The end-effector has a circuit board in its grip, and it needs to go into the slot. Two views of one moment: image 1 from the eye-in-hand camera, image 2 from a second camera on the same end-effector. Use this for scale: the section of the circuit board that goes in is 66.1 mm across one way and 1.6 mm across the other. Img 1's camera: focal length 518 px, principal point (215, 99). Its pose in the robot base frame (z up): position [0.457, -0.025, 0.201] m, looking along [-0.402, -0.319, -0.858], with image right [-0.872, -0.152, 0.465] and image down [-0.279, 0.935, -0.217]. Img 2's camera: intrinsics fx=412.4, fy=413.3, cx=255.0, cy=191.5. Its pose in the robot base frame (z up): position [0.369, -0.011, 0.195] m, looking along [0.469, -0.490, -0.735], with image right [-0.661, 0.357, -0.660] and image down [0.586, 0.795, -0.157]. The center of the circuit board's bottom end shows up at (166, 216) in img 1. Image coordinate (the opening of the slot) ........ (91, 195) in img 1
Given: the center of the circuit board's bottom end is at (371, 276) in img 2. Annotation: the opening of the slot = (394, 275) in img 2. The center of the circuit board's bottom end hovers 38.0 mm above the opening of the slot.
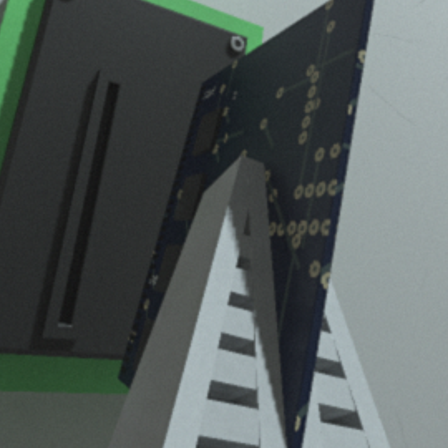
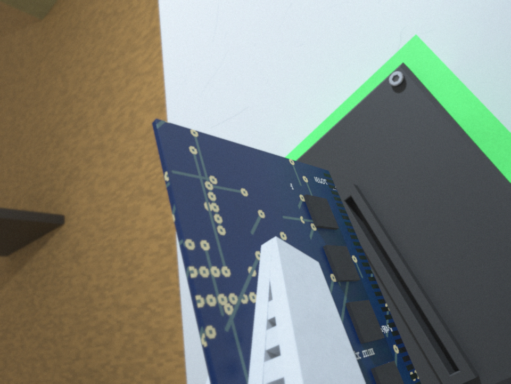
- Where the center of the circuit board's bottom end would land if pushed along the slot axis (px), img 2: (423, 276)
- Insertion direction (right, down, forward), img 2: [0.66, 0.16, 0.74]

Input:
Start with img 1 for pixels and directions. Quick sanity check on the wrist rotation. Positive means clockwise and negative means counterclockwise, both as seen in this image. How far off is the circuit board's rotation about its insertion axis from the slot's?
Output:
7°

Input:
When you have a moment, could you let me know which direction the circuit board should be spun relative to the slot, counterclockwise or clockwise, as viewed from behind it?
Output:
Counterclockwise
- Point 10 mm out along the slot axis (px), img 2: (382, 275)
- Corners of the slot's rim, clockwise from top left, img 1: (109, 81), (119, 84), (71, 325), (58, 324)

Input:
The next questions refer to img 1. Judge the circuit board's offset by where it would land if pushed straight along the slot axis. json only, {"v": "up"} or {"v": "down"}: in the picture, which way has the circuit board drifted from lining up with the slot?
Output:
{"v": "down"}

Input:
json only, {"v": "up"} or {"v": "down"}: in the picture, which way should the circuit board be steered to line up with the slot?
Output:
{"v": "up"}
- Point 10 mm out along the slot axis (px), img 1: (101, 193)

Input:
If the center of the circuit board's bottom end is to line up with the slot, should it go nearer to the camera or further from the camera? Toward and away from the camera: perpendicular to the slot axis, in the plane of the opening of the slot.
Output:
Nearer

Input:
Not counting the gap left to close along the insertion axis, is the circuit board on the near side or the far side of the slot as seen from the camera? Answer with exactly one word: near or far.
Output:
far
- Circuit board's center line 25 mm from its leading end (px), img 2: (316, 277)
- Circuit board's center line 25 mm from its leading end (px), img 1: (214, 211)
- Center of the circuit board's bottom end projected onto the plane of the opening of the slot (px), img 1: (115, 219)

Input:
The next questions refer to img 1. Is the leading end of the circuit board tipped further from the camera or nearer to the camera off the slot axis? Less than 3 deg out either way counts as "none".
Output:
none

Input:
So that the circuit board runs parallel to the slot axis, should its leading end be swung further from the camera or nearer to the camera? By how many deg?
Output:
2 deg nearer
